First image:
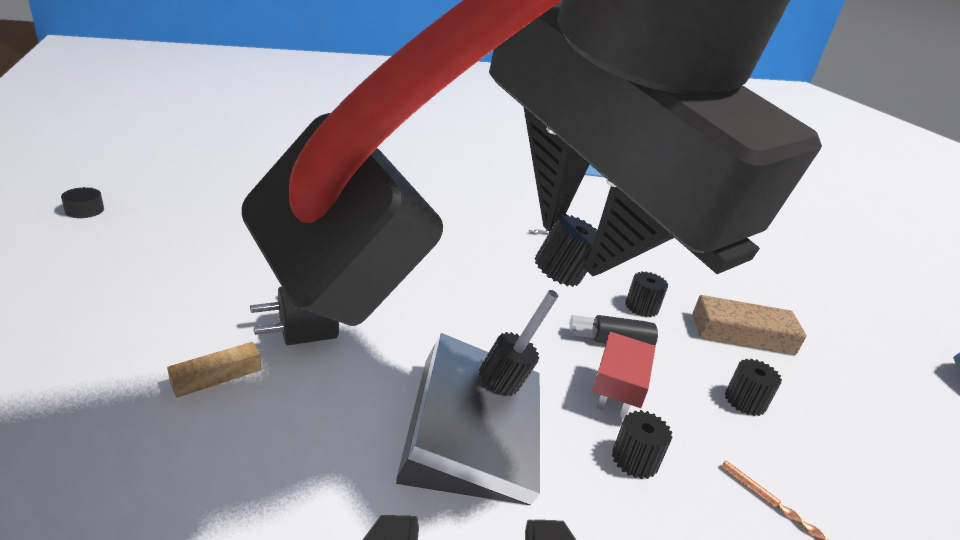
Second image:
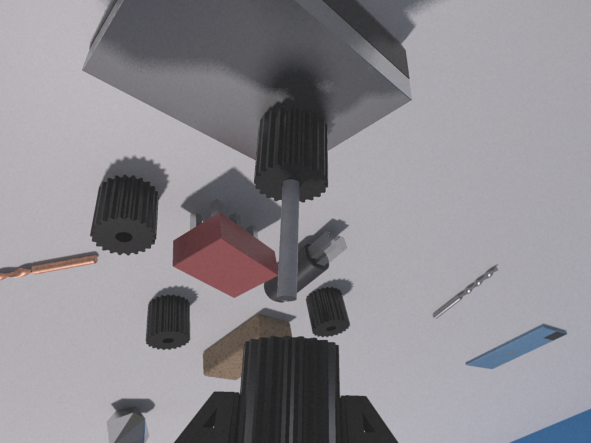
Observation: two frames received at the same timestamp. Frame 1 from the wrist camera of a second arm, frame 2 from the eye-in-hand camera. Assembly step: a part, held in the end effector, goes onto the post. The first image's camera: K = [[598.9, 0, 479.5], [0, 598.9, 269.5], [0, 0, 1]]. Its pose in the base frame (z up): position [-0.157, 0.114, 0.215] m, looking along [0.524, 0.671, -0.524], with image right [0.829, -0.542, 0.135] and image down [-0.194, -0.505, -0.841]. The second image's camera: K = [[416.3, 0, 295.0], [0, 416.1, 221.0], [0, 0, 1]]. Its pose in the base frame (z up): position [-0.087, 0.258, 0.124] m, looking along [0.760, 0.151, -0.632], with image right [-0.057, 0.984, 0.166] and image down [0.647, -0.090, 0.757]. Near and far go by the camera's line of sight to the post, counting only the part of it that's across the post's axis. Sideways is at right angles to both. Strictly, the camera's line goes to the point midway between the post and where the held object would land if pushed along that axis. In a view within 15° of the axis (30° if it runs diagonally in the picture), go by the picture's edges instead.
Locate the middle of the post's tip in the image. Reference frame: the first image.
[553, 293]
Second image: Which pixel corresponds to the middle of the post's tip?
[286, 298]
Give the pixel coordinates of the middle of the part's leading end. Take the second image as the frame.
[291, 346]
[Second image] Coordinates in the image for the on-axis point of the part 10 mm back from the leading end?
[290, 391]
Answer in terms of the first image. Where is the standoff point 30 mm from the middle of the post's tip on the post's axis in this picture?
[587, 241]
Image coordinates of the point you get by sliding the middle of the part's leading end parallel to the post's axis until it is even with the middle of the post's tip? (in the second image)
[293, 292]
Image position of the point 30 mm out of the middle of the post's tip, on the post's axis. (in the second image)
[282, 425]
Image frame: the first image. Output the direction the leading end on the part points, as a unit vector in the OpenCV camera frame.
[-0.41, 0.76, 0.50]
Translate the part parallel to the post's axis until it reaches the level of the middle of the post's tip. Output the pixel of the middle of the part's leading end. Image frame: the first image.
[543, 292]
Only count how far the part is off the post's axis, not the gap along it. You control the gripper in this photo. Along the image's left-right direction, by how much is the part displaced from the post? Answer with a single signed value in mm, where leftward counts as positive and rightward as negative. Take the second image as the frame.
-2 mm
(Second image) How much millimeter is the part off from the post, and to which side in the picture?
2 mm to the right
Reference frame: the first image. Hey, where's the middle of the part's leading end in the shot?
[557, 269]
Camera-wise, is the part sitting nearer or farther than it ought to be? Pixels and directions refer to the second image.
nearer
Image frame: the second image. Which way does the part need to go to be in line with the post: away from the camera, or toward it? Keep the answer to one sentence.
It needs to go away from the camera.
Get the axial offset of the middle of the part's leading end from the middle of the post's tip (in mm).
13
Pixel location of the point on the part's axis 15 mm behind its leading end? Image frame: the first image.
[574, 242]
